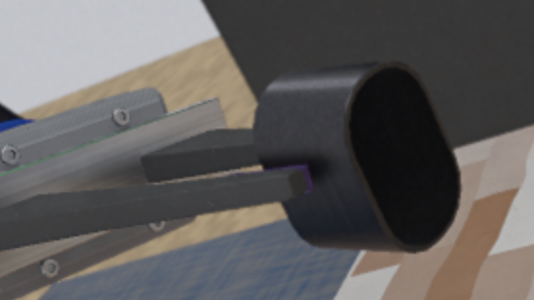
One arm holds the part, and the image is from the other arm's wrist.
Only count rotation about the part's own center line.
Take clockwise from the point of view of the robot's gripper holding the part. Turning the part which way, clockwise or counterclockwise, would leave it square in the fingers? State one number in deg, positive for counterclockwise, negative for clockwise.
15
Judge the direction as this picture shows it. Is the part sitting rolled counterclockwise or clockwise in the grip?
counterclockwise
